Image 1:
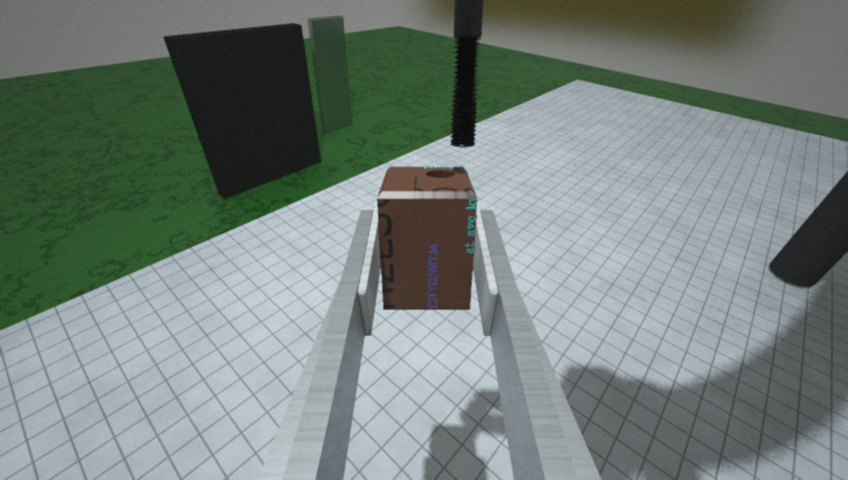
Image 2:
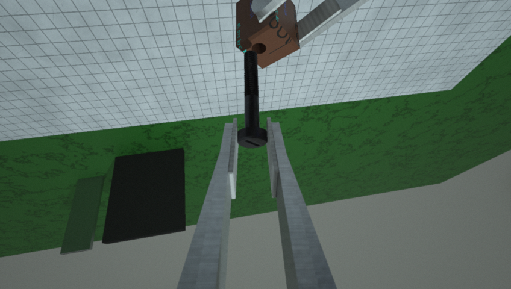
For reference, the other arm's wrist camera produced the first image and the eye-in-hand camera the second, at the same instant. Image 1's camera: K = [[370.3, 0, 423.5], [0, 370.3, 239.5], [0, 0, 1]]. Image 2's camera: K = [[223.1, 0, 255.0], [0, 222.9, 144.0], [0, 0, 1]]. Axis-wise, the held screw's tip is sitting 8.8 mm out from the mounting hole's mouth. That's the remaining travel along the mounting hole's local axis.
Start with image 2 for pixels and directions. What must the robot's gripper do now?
Move the held screw 5 mm to the right and 5 mm further from the camera. Then push it straight in.
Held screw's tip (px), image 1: (462, 145)
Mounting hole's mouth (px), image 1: (440, 173)
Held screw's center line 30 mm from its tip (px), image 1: (467, 34)
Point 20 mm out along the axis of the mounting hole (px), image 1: (441, 107)
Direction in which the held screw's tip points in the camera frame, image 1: [0.00, 0.90, 0.43]
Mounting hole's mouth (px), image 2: (258, 48)
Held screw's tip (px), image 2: (250, 54)
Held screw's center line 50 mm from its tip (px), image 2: (252, 133)
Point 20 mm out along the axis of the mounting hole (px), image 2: (259, 75)
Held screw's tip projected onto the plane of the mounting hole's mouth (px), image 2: (250, 43)
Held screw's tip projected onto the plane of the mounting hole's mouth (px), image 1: (461, 173)
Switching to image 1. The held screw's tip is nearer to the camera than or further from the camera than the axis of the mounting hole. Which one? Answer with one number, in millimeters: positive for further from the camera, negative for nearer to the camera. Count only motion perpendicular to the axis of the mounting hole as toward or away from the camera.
2
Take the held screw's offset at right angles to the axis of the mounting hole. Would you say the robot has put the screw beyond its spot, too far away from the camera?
Yes
